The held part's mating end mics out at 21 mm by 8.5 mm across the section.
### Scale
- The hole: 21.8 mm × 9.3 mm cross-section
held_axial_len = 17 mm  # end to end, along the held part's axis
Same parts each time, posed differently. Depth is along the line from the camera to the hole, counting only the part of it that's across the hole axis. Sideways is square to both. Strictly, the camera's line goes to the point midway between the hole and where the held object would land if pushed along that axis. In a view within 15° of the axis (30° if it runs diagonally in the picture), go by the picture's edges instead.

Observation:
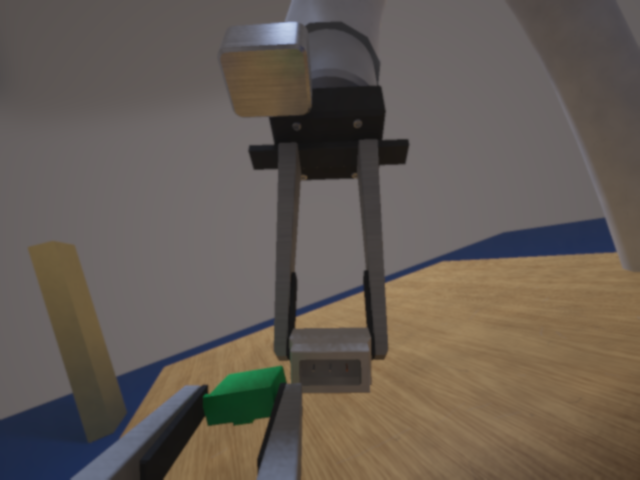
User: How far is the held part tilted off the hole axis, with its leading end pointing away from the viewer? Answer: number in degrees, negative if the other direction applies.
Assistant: -1.8
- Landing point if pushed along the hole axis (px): (258, 379)
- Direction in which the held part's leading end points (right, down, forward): [0.16, -0.04, 0.99]

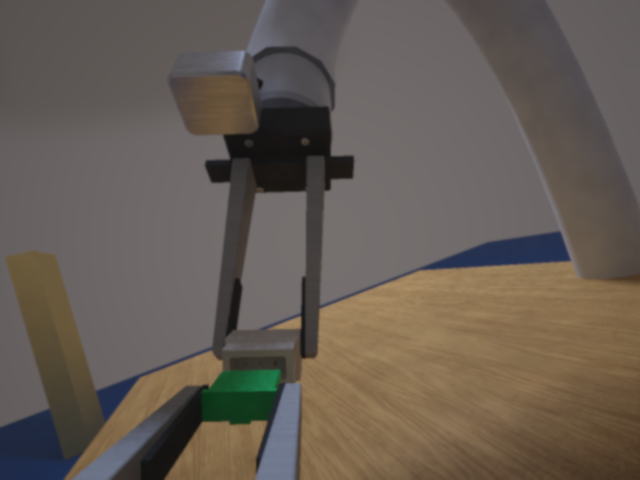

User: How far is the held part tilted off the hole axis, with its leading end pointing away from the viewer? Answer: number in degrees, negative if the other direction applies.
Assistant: 0.0
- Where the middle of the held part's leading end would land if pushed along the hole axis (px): (258, 368)
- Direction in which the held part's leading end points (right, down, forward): [0.01, -0.01, 1.00]

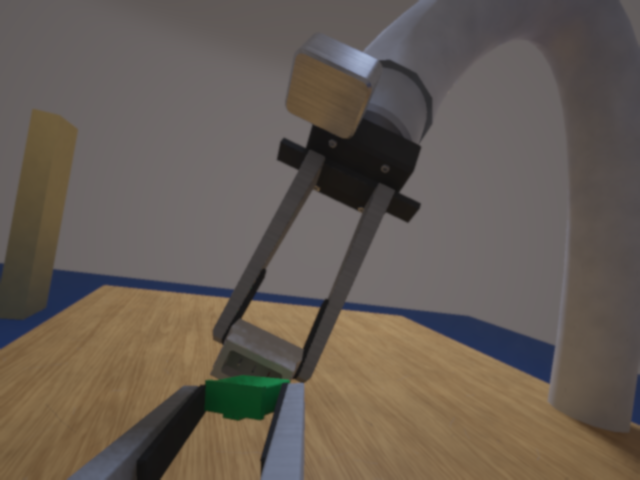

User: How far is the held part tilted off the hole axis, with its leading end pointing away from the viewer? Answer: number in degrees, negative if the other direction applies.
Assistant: 1.8
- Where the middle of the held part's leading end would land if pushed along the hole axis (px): (268, 380)
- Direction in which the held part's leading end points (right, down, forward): [0.46, 0.22, 0.86]

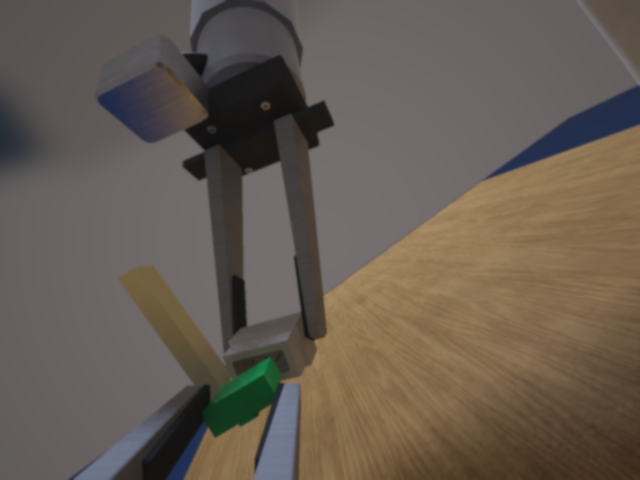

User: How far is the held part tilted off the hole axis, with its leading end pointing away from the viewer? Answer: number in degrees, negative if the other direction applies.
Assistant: 14.2
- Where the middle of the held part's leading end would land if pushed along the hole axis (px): (260, 366)
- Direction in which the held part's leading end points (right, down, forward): [0.01, -0.01, 1.00]
